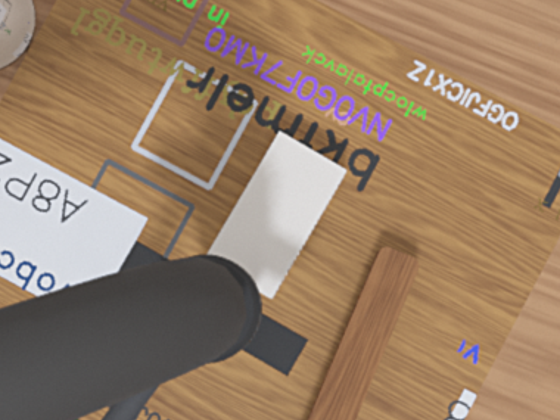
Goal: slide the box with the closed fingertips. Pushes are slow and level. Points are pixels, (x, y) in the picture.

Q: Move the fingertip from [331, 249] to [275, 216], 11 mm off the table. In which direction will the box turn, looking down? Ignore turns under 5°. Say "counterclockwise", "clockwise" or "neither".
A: neither
